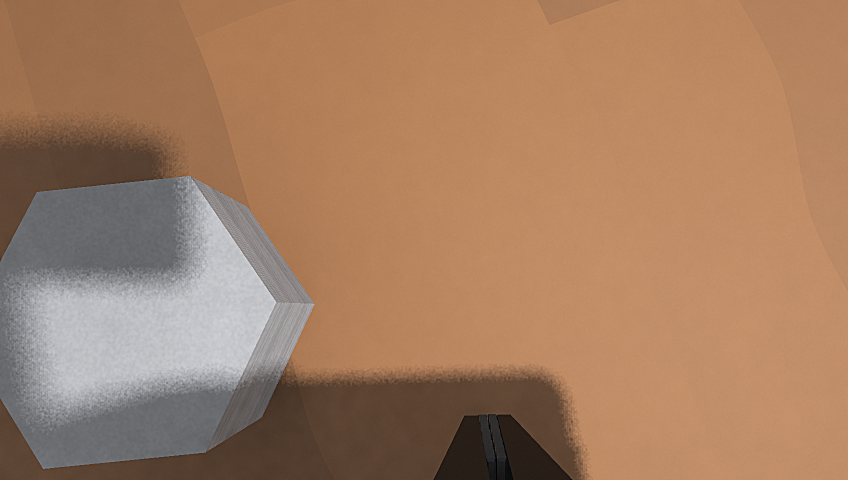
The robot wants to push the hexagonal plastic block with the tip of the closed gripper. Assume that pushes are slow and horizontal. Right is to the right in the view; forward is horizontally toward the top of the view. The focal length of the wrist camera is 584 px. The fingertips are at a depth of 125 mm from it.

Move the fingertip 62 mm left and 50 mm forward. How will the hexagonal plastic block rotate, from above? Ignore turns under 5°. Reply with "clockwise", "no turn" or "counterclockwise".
counterclockwise
